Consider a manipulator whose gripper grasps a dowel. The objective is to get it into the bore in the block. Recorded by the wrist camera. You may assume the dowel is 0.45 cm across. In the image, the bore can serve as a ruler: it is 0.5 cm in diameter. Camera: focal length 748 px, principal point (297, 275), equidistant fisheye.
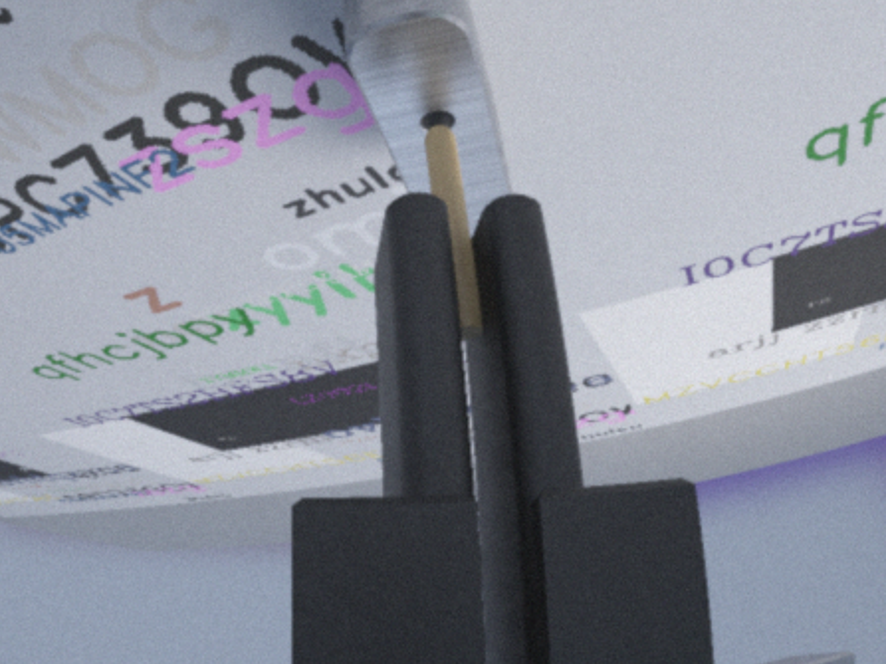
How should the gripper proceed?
It's lined up and straight, so guide it straight in.
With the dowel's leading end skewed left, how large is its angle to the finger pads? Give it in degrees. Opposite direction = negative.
0.5
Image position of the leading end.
(438, 129)
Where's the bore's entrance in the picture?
(437, 122)
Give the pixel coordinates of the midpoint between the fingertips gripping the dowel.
(452, 238)
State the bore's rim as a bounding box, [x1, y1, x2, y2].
[420, 111, 454, 132]
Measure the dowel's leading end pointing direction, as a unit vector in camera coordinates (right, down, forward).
[-0.01, -0.89, 0.47]
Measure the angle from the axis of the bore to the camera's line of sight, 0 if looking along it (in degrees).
51.3
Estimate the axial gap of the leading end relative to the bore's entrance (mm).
1.3
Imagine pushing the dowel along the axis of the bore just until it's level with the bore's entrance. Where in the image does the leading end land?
(437, 122)
